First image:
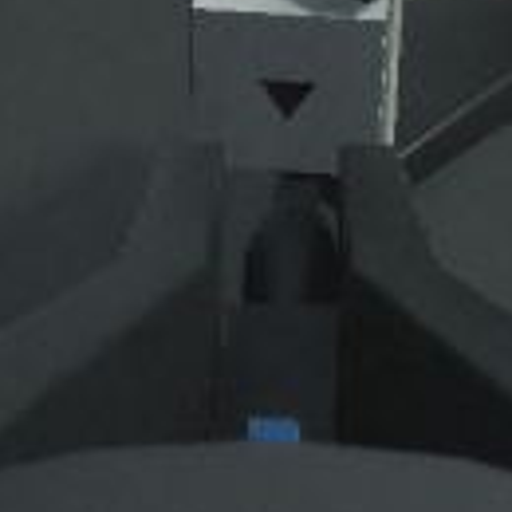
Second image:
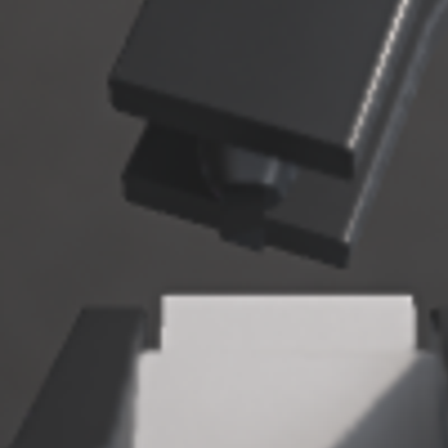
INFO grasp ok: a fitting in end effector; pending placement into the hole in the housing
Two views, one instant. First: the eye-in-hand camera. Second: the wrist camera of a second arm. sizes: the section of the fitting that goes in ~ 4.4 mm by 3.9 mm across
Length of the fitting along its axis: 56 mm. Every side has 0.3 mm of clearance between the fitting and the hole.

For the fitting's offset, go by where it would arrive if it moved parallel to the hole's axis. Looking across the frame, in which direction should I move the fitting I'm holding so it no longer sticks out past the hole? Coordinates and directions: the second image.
To the right.
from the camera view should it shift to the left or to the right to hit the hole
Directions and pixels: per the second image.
to the right
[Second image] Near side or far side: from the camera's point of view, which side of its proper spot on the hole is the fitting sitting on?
Near side
